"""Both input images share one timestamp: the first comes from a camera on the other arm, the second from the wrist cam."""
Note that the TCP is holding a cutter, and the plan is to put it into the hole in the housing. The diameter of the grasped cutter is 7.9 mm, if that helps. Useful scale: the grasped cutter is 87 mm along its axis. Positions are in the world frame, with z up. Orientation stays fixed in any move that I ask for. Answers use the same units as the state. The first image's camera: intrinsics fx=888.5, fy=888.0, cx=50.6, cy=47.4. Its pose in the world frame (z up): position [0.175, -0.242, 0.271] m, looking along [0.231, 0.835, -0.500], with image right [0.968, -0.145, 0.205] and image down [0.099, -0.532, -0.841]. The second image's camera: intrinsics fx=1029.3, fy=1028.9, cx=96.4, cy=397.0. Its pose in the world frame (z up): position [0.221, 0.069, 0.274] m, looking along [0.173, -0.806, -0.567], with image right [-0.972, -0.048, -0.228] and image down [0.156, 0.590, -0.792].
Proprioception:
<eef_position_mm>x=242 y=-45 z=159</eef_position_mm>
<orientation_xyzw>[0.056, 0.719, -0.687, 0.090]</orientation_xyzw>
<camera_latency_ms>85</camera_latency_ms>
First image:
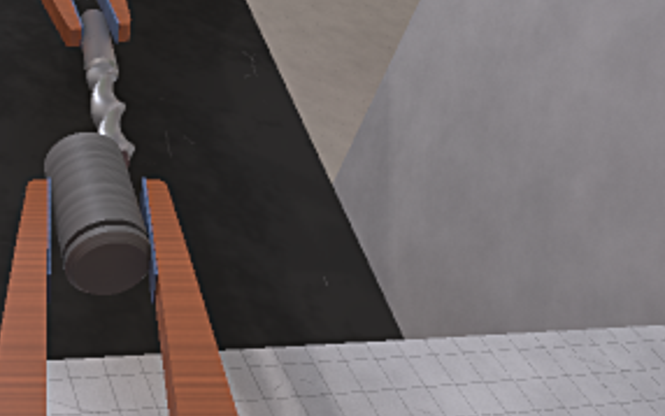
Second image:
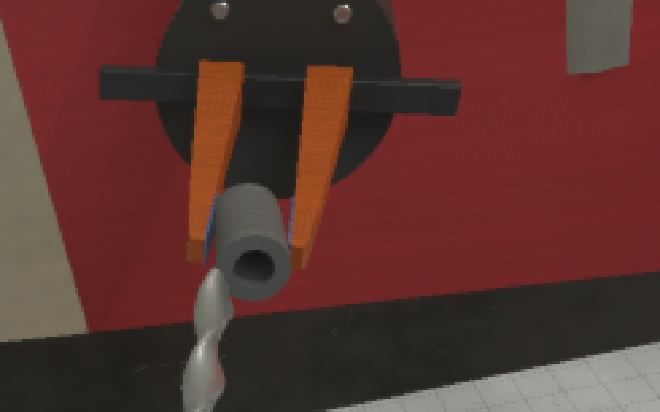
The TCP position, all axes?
x=242 y=-45 z=159
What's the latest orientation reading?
[0.056, 0.719, -0.687, 0.090]
